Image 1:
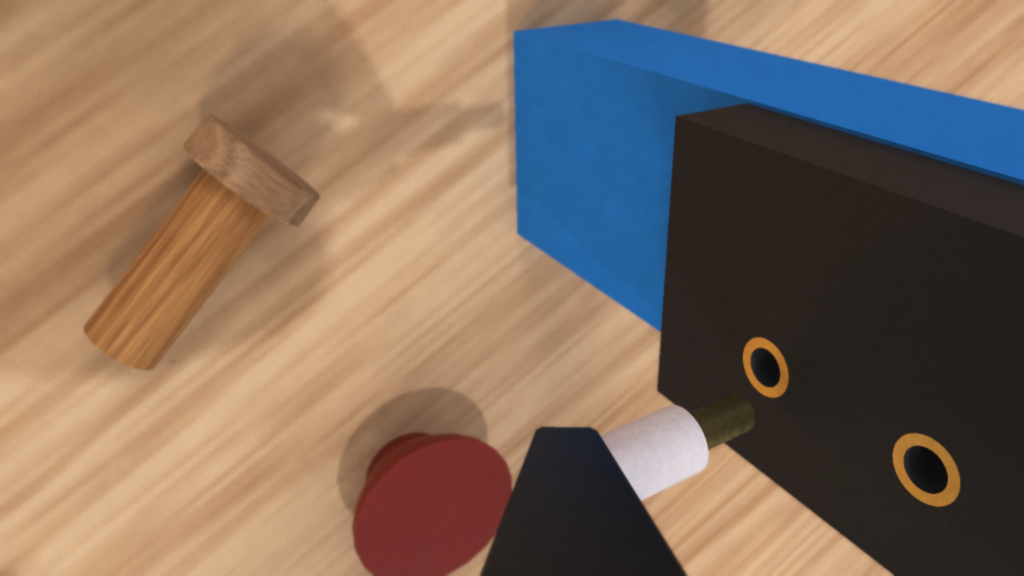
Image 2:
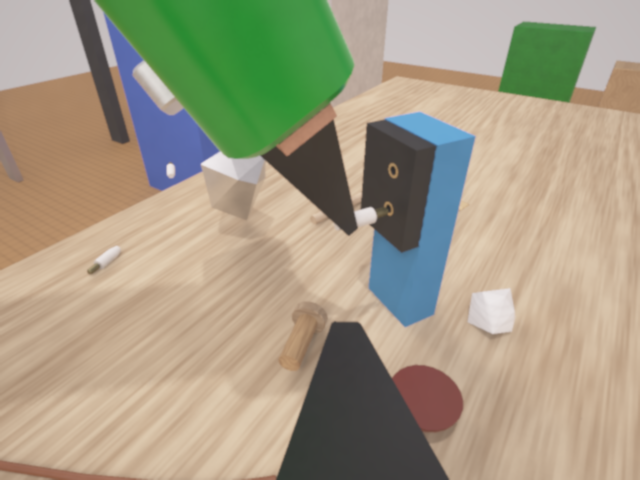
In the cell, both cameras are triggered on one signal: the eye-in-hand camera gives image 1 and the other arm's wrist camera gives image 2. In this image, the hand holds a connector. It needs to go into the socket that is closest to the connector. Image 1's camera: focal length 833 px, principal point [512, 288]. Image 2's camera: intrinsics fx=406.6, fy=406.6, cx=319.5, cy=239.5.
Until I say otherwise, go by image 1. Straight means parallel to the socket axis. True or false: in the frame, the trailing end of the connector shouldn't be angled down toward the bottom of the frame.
True

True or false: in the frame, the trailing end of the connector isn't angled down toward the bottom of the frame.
False

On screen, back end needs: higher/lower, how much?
Higher, 3°

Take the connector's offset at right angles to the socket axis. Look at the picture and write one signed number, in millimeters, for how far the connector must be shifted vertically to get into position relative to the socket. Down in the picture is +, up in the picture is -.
-4.5 mm

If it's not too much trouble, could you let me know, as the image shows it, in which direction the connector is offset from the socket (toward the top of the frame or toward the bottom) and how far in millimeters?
Toward the bottom of the frame, 4.5 mm

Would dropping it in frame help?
No
